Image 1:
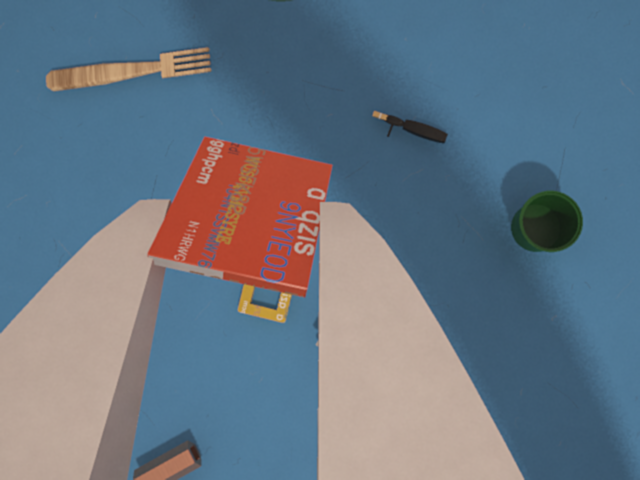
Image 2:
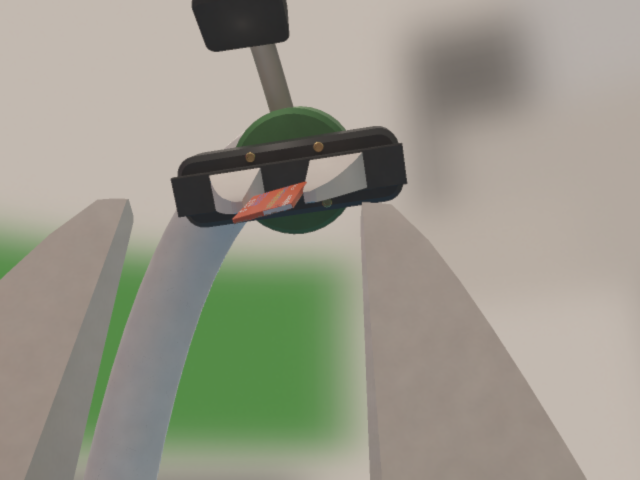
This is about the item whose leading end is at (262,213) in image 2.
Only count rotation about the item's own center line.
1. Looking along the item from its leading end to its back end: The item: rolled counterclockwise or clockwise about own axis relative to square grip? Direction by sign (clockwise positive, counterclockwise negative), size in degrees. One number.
-9

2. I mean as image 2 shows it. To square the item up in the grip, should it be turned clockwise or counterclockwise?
clockwise

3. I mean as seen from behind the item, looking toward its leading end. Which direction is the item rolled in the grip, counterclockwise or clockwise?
clockwise
